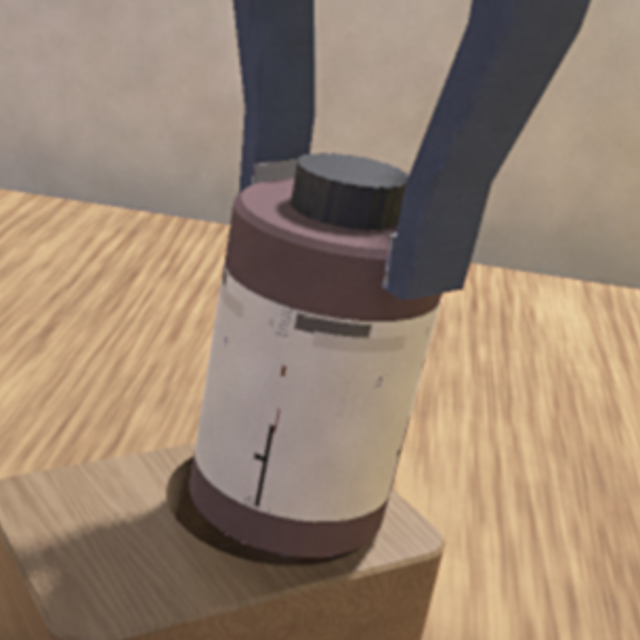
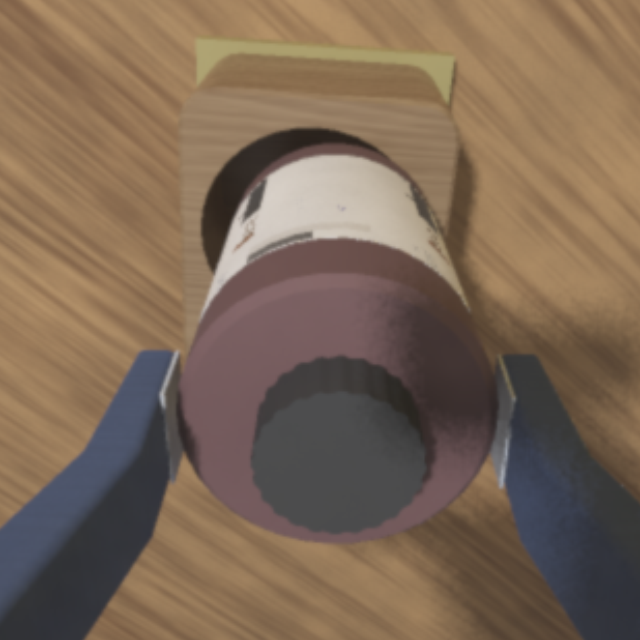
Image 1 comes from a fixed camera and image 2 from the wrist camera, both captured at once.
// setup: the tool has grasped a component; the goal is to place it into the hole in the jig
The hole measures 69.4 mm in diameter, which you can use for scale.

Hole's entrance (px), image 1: (271, 499)
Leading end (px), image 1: (285, 501)
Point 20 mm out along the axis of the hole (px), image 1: (279, 447)
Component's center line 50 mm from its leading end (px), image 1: (314, 362)
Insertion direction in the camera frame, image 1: [-0.08, 0.88, 0.46]
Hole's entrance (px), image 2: (311, 235)
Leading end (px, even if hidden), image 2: (334, 241)
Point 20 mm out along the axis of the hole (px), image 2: (308, 263)
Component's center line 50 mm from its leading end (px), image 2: (335, 314)
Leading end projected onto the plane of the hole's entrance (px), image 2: (334, 236)
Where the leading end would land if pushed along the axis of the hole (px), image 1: (283, 511)
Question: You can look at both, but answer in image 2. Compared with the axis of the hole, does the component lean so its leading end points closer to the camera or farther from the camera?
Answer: Farther
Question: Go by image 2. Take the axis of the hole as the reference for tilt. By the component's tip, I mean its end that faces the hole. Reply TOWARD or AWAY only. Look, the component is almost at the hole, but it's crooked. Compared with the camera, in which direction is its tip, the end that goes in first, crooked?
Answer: AWAY
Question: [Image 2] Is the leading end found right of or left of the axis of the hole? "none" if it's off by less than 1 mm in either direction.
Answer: Right
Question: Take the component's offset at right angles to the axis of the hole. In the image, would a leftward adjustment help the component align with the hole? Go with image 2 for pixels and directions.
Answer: Yes
